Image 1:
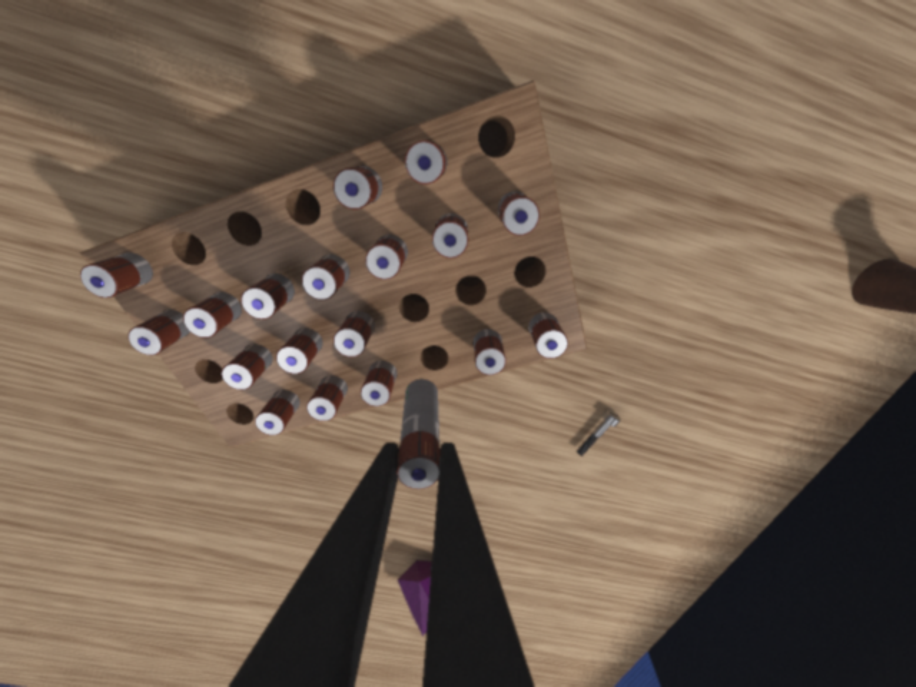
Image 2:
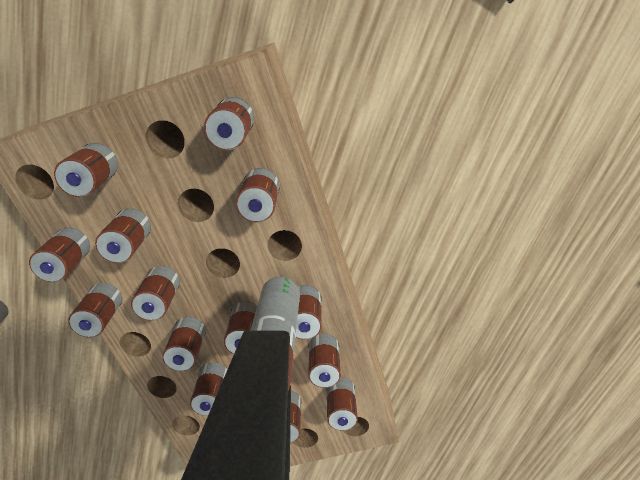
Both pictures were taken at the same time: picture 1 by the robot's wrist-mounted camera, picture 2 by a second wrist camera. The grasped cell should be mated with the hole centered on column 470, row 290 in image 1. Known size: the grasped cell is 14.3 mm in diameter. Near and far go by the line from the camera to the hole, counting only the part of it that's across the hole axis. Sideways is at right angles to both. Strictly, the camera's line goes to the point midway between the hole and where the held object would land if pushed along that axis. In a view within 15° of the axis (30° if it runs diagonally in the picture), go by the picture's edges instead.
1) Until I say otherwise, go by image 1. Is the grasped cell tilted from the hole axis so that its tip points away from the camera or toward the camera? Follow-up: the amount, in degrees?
away, 2°

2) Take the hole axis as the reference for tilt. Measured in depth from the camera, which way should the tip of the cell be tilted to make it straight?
Toward the camera

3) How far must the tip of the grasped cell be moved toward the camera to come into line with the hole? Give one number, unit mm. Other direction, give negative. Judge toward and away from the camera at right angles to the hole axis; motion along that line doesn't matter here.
38.0
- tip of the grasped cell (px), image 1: (421, 392)
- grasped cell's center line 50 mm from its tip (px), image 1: (418, 473)
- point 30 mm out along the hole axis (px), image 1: (472, 314)
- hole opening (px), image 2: (195, 205)
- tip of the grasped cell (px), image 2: (280, 293)
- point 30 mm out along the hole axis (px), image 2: (176, 238)
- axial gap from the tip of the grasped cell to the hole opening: 31.7 mm
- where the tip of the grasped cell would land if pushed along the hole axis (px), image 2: (285, 253)
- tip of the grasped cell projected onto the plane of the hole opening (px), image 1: (427, 358)
